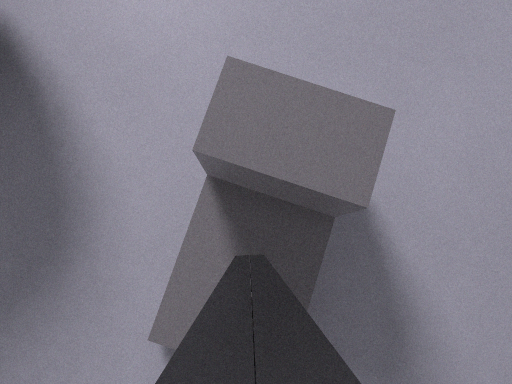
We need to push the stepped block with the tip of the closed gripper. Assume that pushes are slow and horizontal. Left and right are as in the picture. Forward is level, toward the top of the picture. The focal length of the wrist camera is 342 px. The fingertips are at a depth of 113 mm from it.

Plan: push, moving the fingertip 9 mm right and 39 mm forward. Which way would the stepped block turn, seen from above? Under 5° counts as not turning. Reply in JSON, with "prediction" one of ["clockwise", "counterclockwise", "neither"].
{"prediction": "neither"}

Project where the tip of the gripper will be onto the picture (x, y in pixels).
(276, 149)

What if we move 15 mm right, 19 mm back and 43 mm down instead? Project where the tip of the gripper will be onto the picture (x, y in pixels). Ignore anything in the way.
(283, 299)

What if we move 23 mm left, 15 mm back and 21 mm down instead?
(189, 298)

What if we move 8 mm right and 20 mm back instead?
(274, 324)

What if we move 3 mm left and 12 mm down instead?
(240, 261)

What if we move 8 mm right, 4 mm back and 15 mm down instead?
(269, 270)

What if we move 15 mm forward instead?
(250, 218)

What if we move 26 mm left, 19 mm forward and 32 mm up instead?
(143, 192)

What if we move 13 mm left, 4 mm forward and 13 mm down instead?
(213, 249)
